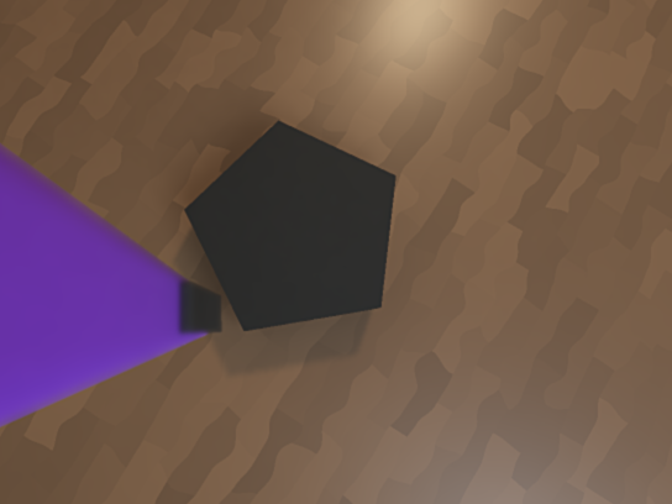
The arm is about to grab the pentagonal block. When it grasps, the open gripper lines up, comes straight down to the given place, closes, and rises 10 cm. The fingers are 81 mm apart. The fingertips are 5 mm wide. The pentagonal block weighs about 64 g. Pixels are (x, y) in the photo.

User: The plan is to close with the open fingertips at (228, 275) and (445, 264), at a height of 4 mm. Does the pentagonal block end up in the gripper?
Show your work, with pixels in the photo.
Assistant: Way in: a finger hits the pentagonal block at (222, 277).
Answer: No
